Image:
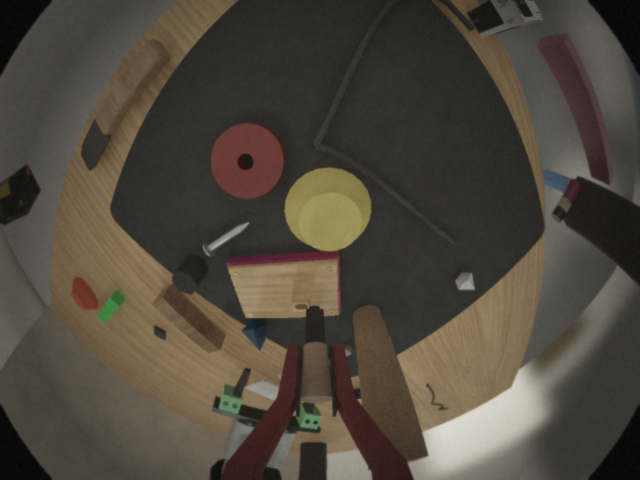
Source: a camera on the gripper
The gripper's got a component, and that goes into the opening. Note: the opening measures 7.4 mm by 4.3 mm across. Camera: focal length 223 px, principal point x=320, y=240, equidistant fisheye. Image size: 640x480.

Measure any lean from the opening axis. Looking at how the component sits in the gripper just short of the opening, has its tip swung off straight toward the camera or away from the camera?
Its tip has swung 3° toward the camera.
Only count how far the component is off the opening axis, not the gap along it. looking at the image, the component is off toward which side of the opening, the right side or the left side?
the right side
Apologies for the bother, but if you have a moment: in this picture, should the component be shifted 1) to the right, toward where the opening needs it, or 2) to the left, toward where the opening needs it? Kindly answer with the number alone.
2
